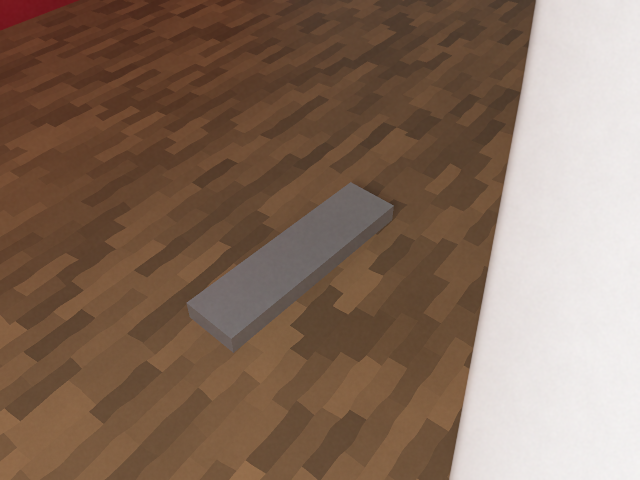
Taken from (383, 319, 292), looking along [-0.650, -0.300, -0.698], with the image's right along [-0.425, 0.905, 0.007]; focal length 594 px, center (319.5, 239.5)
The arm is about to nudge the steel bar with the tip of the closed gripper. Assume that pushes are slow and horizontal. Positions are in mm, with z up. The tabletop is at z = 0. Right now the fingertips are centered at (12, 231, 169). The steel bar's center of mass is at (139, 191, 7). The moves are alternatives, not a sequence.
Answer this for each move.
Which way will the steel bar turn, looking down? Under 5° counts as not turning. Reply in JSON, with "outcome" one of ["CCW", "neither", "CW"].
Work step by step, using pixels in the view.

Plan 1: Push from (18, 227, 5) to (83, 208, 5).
Center of mass: (299, 257)
Path: (408, 174) to (354, 216)
Looking along the push, its line passes 1 mm left of the center of mass.
That leaves almost no lever to turn it.
Answer: {"outcome": "neither"}

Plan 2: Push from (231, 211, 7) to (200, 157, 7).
Center of mass: (299, 257)
Path: (256, 376) to (204, 305)
Looking along the push, its line passes 70 mm left of the center of mass.
Pushing on the left turns it clockwise.
Answer: {"outcome": "CW"}

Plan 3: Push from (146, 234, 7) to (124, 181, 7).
Center of mass: (299, 257)
Path: (353, 285) to (295, 239)
Looking along the push, its line passes 9 mm right of the center of mass.
Pushing on the right turns it counterclockwise.
Answer: {"outcome": "CCW"}

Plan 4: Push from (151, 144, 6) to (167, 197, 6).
Center of mass: (299, 257)
Path: (228, 248) to (287, 289)
Looking along the push, its line passes 25 mm right of the center of mass.
Pushing on the right turns it counterclockwise.
Answer: {"outcome": "CCW"}

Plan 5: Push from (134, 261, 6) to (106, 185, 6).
Center of mass: (299, 257)
Path: (399, 287) to (311, 225)
Looking along the push, its line passes 29 mm right of the center of mass.
Pushing on the right turns it counterclockwise.
Answer: {"outcome": "CCW"}

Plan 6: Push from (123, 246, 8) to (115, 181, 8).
Center of mass: (299, 257)
Path: (384, 266) to (301, 230)
Looking along the push, its line passes 22 mm right of the center of mass.
Pushing on the right turns it counterclockwise.
Answer: {"outcome": "CCW"}
